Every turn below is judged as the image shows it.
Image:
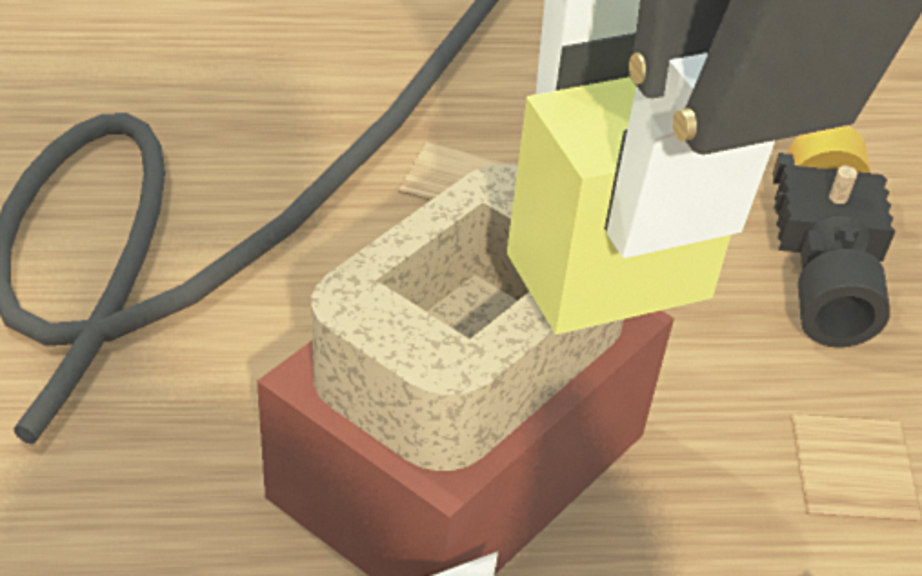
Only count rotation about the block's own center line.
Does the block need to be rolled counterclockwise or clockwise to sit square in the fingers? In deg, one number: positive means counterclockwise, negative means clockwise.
0

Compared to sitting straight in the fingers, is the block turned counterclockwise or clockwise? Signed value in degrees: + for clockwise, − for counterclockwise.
0
